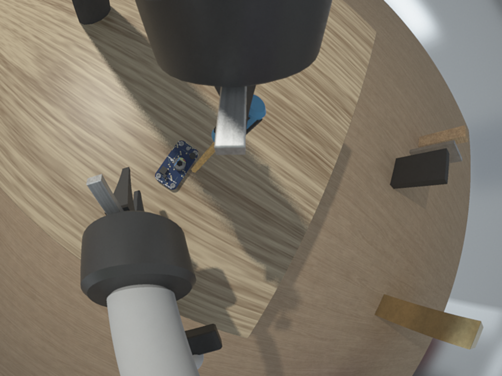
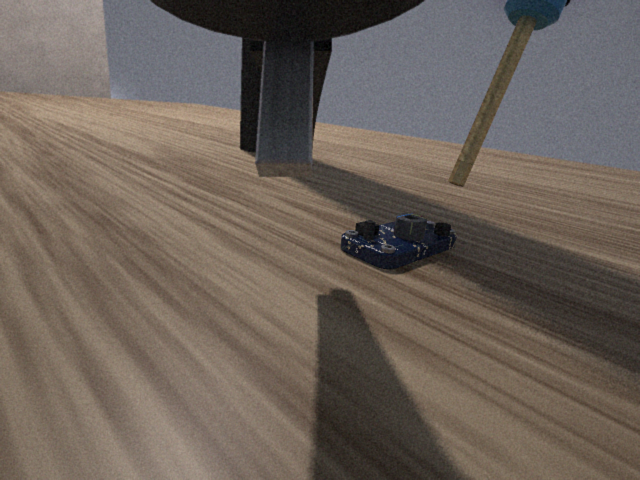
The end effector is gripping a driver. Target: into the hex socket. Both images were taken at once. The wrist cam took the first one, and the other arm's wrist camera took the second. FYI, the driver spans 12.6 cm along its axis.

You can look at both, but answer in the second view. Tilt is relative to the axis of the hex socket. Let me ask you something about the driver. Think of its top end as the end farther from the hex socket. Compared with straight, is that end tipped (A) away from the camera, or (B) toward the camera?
A
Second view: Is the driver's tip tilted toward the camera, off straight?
Yes.
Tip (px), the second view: (455, 184)
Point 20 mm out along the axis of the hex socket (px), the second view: (418, 176)
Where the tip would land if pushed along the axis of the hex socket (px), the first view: (192, 172)
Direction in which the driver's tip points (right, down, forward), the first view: [-0.54, 0.31, 0.78]
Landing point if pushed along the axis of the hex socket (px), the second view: (446, 228)
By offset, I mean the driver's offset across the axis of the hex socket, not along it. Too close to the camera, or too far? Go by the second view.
Too close.
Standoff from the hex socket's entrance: 2.1 cm
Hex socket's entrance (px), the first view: (179, 163)
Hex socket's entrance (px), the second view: (411, 217)
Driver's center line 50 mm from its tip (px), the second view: (504, 73)
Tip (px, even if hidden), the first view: (194, 170)
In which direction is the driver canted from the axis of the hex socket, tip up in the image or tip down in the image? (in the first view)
Down
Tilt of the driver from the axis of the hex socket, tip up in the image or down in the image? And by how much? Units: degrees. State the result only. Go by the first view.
Down, 14 degrees
